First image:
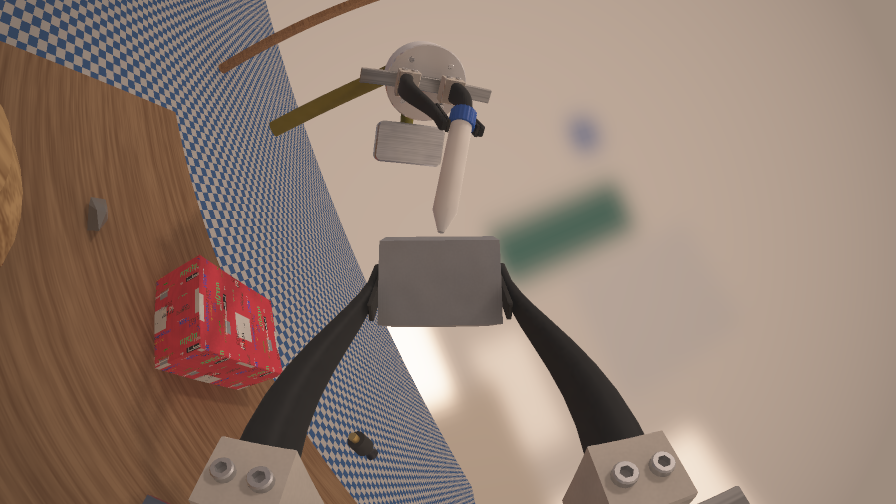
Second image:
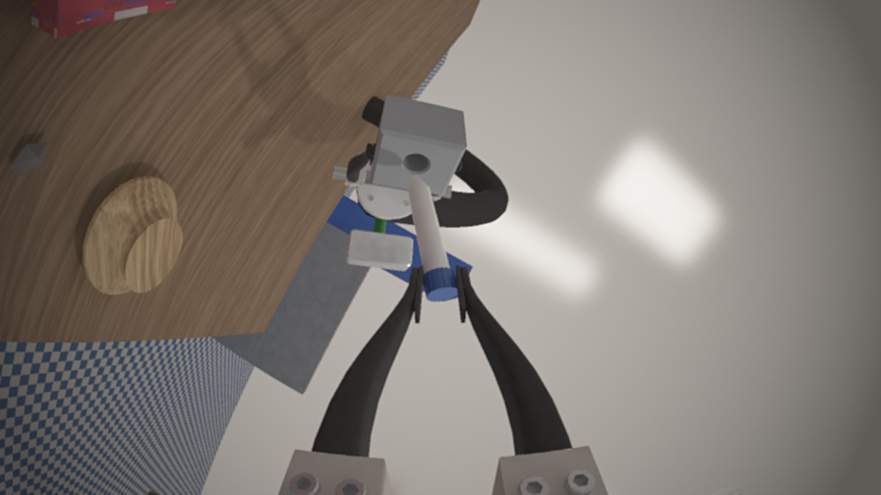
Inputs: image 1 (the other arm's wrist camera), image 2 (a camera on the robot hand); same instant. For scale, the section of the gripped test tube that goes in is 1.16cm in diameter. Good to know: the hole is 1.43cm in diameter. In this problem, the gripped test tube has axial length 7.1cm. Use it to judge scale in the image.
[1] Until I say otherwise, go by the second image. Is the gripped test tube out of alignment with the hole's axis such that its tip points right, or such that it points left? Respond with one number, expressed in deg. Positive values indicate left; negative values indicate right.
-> 11

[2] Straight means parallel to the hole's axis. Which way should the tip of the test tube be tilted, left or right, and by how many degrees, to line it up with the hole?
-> Right, 11 degrees

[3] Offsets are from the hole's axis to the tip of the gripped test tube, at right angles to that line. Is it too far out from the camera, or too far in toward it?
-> Too far out from the camera, 2.5 mm.

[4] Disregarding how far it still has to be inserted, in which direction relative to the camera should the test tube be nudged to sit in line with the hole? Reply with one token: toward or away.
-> toward
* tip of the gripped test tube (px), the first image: (440, 232)
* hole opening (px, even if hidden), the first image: (439, 249)
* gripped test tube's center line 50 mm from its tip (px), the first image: (457, 142)
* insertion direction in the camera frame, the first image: [0.01, 0.97, -0.23]
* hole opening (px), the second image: (415, 164)
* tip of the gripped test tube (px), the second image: (415, 177)
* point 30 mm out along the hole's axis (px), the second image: (413, 206)
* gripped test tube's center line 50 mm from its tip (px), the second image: (433, 254)
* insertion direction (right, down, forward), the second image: [-0.01, -0.85, 0.52]
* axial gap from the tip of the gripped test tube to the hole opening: 7.6 mm
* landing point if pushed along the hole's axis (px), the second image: (416, 167)
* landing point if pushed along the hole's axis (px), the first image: (440, 248)

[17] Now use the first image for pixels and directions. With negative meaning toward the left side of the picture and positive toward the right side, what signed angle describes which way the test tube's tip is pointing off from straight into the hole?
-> -11°

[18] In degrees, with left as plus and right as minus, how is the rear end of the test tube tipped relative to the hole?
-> -11°
